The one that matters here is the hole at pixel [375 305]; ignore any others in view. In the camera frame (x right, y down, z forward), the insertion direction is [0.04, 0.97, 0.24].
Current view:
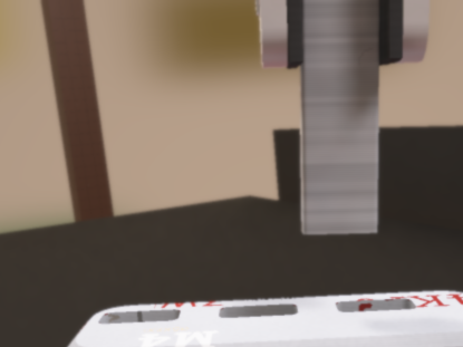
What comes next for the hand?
Move the held part 6.2 mm right and 5.1 mm away from the camera. Then guide it straight in.
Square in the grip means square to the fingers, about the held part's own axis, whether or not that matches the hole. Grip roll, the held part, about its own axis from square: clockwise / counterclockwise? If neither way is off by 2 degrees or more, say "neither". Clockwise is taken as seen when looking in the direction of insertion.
neither
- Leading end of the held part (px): (338, 231)
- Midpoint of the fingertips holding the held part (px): (341, 65)
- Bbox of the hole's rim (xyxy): [334, 298, 418, 312]
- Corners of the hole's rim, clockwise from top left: (334, 301), (409, 298), (418, 309), (338, 312)
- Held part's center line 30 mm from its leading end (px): (338, 45)
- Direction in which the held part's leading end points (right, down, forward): [0.02, 0.98, 0.22]
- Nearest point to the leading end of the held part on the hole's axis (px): (374, 225)
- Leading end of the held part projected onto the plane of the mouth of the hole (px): (340, 313)
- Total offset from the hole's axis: 8.0 mm
